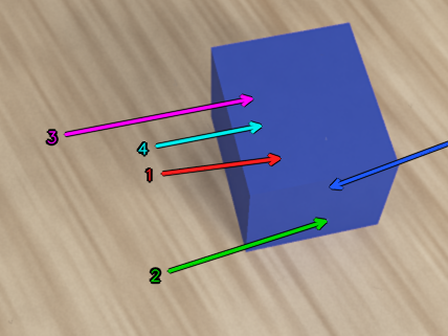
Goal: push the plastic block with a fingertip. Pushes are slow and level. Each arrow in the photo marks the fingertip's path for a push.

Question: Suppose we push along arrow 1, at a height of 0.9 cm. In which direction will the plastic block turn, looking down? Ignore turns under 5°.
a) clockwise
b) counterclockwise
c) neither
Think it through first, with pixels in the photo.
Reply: The push goes from [163, 173] to [278, 158].
In the photo, it goes mostly right.
The center of mass is at [297, 138]. Projected to the push's height, it's at [294, 157].
The push's line passes through the center of mass.
Pushing right, through the center of mass, slides it with almost no turn.
Answer: c
